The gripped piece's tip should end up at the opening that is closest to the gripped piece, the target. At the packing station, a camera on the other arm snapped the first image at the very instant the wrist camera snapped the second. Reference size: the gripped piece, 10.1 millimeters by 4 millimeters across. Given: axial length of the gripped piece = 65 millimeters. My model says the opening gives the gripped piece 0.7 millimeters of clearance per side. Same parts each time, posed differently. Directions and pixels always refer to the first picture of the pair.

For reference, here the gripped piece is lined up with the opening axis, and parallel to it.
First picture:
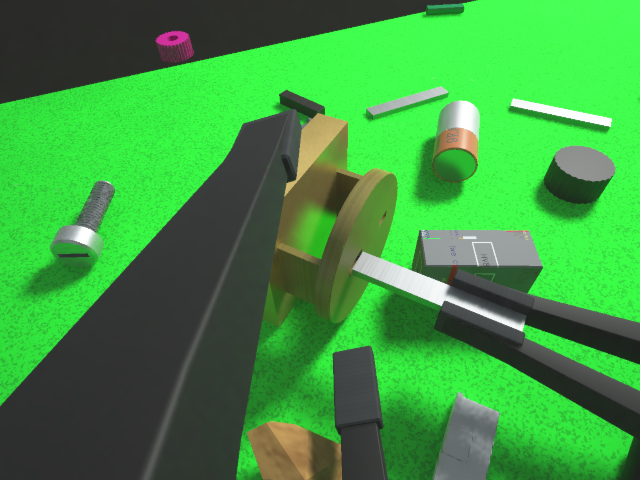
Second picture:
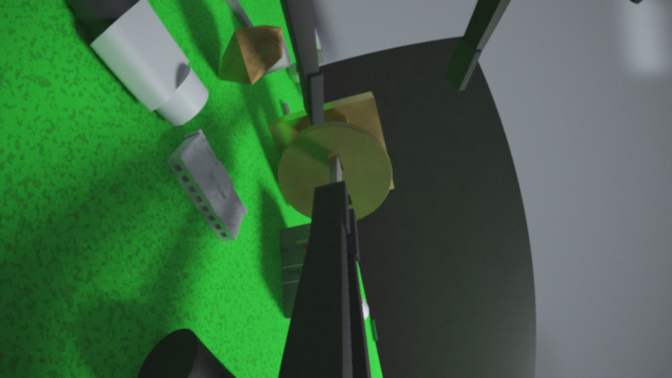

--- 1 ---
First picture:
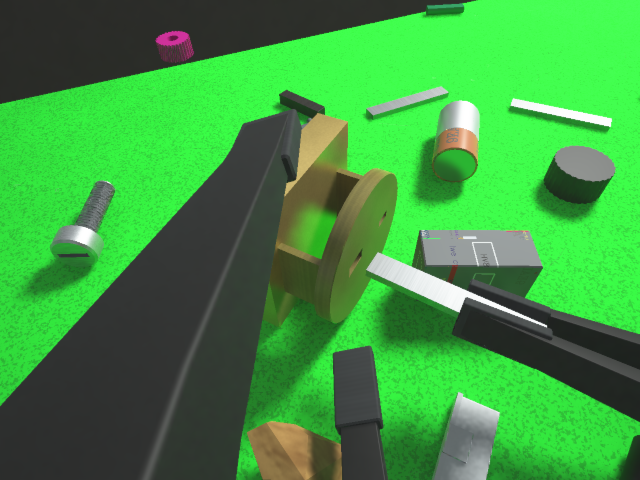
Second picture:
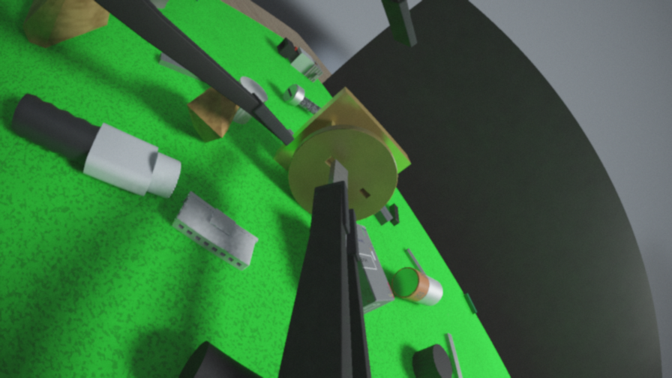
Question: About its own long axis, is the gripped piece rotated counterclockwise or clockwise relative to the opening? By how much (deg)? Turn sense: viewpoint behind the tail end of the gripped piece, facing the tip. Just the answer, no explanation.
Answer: 0°
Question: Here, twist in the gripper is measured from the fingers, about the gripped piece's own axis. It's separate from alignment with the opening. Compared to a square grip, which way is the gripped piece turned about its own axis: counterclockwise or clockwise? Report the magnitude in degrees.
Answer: Counterclockwise, 28°
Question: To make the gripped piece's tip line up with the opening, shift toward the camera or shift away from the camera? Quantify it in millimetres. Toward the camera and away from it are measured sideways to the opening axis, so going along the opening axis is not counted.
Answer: Away, 3.0 mm
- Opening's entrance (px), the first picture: (355, 262)

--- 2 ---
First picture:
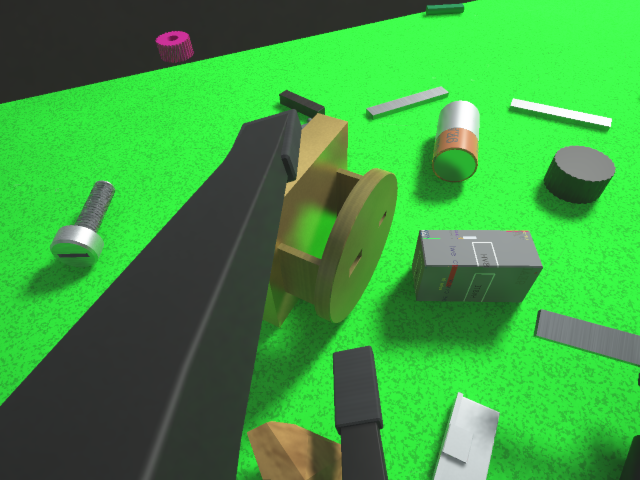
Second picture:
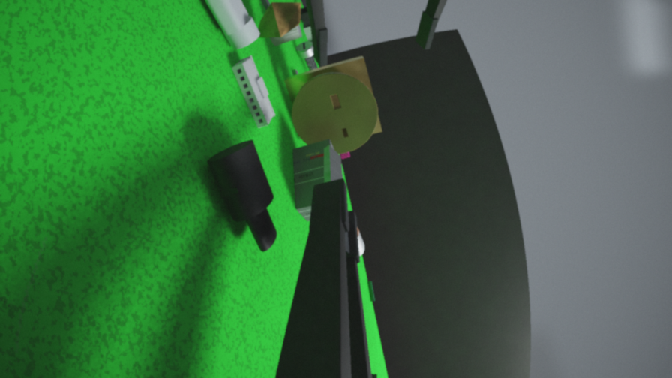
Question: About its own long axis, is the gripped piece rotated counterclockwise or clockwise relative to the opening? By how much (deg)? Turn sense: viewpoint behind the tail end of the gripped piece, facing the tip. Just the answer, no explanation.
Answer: Counterclockwise, 22°
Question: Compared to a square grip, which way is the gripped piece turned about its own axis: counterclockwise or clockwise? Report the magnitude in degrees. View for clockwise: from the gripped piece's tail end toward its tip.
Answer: Counterclockwise, 22°
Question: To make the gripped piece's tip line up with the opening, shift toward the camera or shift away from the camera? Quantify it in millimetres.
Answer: Toward, 8.4 mm
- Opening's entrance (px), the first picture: (355, 262)
